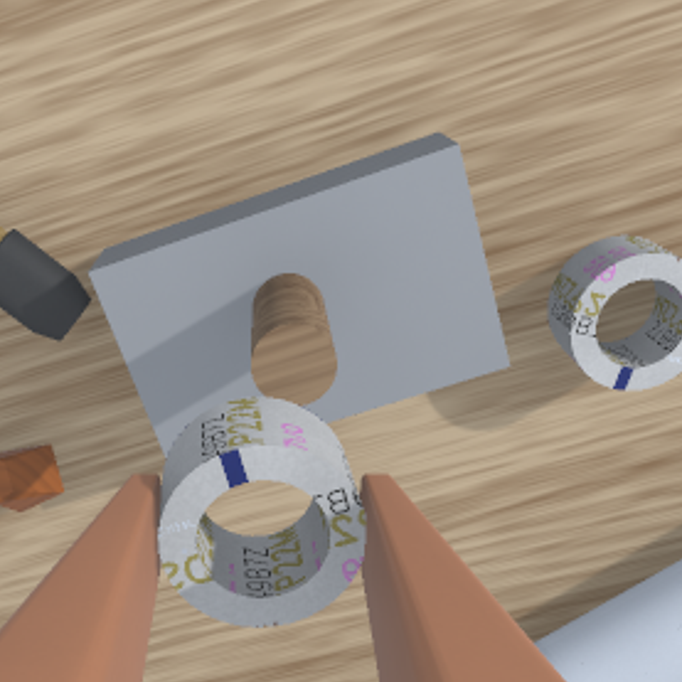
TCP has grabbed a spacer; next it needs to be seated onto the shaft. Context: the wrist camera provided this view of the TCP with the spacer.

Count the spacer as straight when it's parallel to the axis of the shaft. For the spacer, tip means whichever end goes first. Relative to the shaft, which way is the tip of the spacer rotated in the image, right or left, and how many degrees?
Left, 3 degrees
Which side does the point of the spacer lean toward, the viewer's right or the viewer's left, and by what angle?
The viewer's left, 3°
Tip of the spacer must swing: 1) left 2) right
2
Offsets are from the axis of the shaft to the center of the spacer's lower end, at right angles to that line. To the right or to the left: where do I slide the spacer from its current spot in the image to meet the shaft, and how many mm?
To the right, 7.3 mm
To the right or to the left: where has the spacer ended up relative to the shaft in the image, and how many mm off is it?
To the left, 7.3 mm
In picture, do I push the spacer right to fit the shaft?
Yes
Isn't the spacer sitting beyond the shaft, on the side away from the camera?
Yes
